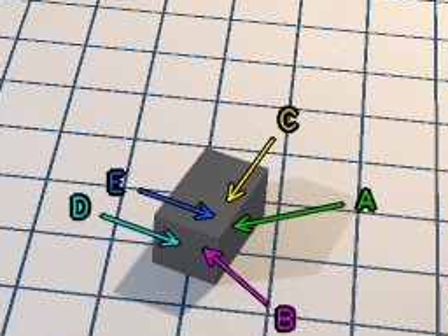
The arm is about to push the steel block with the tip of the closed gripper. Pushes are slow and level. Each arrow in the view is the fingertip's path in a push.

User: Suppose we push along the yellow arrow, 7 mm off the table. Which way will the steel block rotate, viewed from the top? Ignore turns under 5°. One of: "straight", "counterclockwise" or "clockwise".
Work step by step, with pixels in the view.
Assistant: The push goes from (273, 139) to (229, 199).
In the view, it goes mostly down.
The center of mass is at (210, 215). Projected to the push's height, it's at (210, 226).
The push's line passes through the center of mass.
Pushing down, through the center of mass, slides it with almost no turn.
Answer: straight
